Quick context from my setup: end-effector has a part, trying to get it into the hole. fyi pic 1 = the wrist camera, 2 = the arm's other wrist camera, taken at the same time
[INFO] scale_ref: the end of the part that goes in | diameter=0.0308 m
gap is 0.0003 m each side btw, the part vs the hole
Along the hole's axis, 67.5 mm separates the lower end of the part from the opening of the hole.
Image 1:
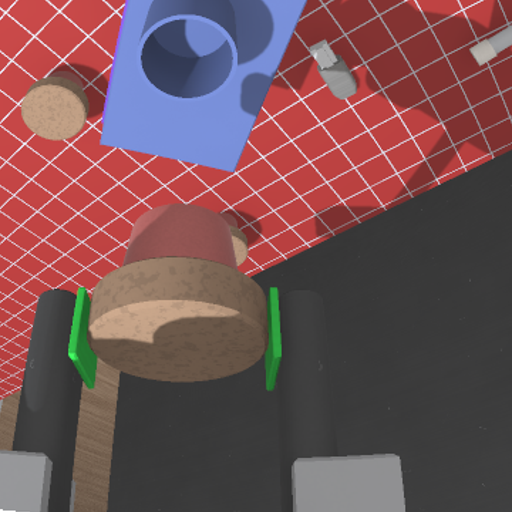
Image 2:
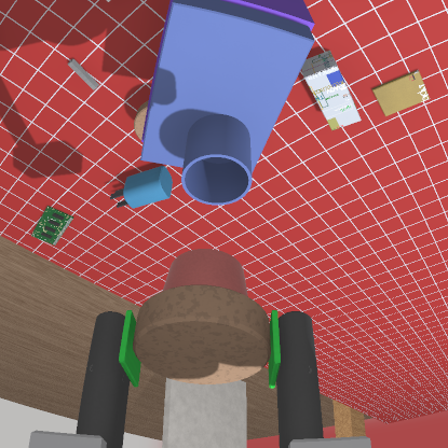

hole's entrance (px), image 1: (186, 60)
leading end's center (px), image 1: (181, 235)
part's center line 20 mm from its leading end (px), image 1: (179, 300)
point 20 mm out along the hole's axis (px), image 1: (183, 88)
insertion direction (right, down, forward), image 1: [0.00, -0.80, 0.60]
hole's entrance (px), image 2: (216, 181)
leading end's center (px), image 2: (206, 274)
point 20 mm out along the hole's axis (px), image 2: (215, 210)
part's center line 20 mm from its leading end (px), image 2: (203, 320)
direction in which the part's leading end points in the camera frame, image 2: [0.01, -0.83, 0.55]
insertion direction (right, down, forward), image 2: [0.00, -0.89, 0.46]
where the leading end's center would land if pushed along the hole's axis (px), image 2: (213, 154)
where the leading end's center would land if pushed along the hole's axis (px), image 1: (191, 101)
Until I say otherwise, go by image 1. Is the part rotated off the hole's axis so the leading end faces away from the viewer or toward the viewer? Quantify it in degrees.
5.9° toward
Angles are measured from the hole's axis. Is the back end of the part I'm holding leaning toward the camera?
No.
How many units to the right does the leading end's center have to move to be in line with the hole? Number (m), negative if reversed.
-0.0029
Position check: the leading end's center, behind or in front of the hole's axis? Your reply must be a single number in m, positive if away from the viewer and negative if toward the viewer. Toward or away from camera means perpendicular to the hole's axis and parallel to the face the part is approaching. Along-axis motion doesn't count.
0.0171
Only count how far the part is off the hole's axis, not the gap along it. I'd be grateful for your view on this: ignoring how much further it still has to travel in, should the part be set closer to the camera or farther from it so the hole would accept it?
closer
